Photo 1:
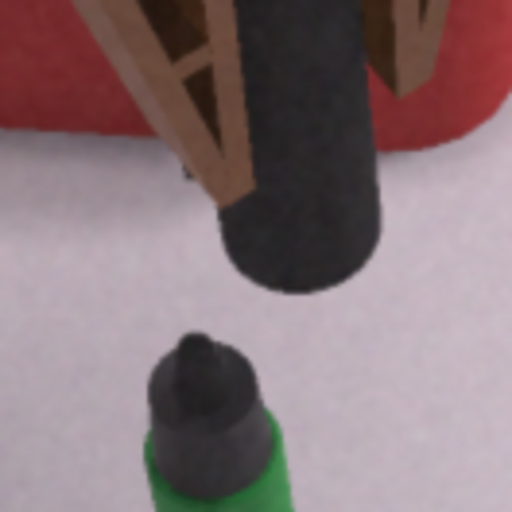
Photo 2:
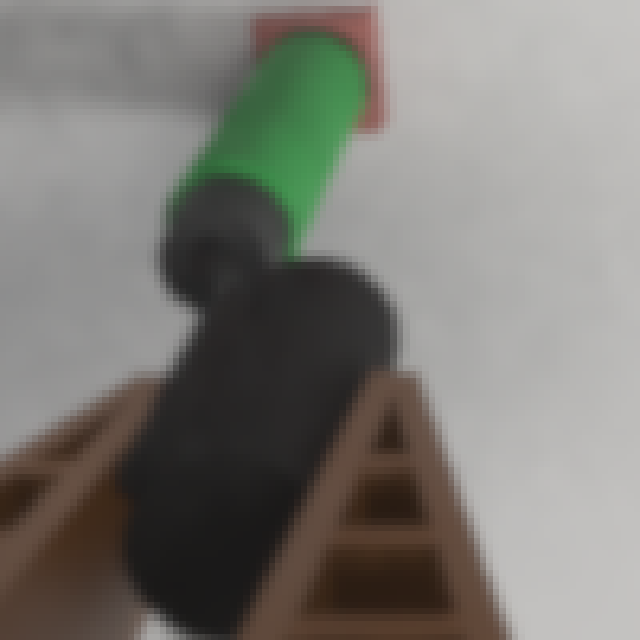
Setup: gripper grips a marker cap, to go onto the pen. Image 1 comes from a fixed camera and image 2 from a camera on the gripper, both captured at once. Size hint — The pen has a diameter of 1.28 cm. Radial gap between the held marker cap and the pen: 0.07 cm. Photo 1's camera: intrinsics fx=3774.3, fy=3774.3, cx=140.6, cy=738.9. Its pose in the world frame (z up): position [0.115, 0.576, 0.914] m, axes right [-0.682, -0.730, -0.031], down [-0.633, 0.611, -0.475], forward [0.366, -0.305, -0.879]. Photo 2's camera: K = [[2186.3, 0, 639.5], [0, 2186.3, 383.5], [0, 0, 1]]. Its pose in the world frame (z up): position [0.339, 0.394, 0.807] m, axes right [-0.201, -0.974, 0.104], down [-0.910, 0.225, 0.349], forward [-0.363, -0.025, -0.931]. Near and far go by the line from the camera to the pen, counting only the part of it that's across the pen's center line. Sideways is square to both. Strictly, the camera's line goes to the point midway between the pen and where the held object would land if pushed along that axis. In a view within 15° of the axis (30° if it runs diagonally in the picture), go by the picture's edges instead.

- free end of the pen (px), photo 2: (198, 289)
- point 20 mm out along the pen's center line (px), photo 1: (175, 240)
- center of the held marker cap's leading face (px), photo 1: (301, 226)
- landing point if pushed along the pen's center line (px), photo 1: (309, 288)
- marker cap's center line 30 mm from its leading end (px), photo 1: (277, 50)
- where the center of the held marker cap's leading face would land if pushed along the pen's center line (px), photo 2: (331, 296)
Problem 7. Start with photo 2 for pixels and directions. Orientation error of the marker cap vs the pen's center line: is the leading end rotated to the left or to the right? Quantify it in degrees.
right, 0.4 degrees
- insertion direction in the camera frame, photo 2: [-0.01, -0.36, 0.93]
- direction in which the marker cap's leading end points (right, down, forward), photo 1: [0.11, 0.42, 0.90]
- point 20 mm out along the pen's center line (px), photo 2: (159, 358)
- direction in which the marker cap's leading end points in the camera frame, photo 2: [0.00, -0.36, 0.93]
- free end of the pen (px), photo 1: (195, 347)
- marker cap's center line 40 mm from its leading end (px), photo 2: (249, 505)
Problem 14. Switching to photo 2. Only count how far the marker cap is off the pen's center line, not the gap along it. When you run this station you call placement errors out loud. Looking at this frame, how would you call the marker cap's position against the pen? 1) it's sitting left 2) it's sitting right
2
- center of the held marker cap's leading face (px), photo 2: (317, 334)
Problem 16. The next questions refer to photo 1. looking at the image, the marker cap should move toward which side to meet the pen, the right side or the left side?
the left side
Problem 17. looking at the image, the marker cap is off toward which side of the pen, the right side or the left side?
the right side
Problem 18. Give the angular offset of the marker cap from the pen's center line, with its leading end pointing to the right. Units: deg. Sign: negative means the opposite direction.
0.4
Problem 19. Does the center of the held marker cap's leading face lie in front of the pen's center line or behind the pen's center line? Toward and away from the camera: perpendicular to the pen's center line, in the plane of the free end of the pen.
behind
